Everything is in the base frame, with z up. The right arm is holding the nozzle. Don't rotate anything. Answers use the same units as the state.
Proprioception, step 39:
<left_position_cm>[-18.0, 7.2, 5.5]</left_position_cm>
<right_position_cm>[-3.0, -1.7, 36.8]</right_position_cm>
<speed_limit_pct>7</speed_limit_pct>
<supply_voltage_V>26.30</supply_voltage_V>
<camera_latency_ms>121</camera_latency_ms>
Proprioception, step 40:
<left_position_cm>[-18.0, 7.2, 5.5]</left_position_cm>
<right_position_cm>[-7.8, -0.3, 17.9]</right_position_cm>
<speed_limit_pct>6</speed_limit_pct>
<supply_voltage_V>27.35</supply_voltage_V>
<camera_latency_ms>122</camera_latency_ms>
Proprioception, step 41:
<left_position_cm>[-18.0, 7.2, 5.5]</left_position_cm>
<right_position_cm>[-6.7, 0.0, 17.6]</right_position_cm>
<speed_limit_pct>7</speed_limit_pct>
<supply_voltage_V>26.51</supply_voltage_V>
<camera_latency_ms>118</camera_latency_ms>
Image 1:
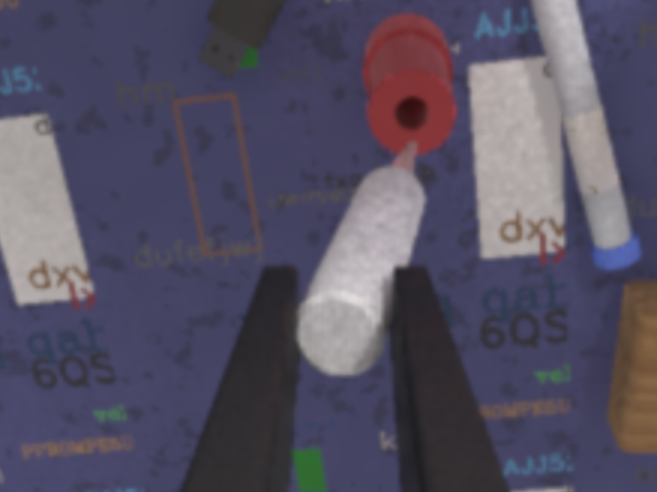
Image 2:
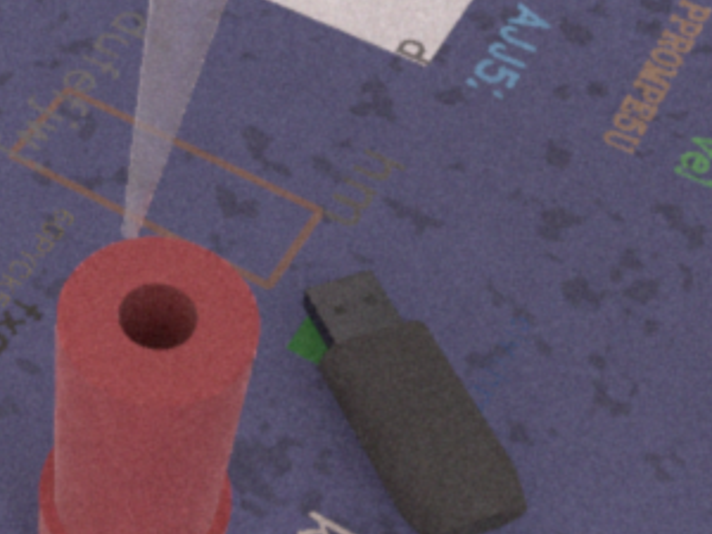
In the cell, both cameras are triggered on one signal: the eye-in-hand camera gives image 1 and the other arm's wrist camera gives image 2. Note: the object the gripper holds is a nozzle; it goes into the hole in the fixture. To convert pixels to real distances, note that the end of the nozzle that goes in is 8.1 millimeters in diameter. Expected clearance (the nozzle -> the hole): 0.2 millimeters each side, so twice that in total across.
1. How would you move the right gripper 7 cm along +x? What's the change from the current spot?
[7.0, 0.0, 0.0]

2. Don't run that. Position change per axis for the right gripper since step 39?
[-3.7, 1.7, -19.2]
